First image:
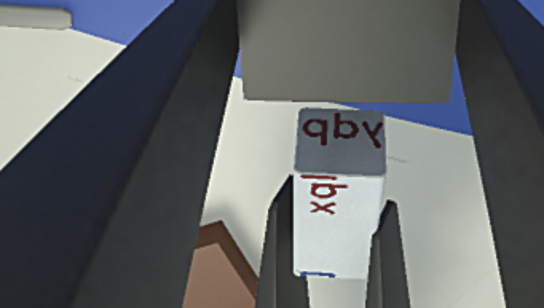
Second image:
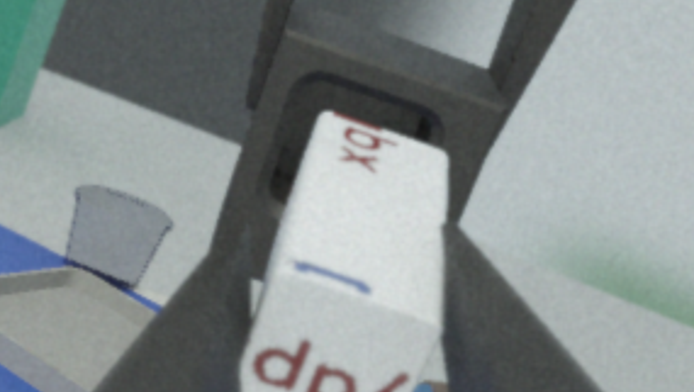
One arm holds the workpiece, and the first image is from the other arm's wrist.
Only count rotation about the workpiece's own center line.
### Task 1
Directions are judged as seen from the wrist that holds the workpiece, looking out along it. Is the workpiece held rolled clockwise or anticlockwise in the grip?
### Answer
clockwise
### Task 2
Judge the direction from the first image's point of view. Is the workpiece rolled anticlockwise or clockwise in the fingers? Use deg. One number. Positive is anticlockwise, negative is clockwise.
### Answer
19
